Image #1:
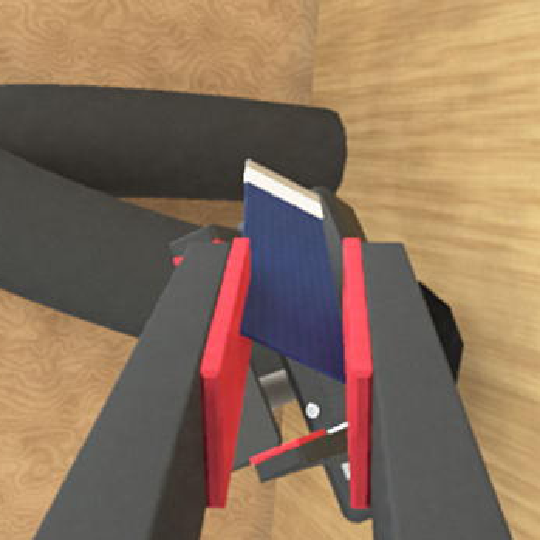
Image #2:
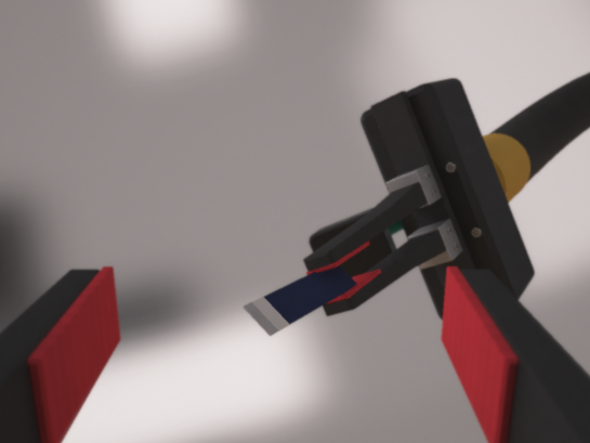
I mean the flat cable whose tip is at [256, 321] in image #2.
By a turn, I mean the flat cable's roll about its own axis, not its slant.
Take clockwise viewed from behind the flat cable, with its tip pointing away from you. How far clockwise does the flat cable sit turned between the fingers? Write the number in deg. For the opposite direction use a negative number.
30
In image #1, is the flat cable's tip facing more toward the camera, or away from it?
Away
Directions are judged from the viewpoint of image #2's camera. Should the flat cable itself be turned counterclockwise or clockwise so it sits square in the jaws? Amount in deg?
30° clockwise
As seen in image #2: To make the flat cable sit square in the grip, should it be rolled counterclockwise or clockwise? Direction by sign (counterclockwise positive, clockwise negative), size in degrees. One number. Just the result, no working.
-30
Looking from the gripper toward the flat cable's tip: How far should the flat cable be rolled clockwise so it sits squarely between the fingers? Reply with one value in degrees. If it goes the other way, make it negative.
-30
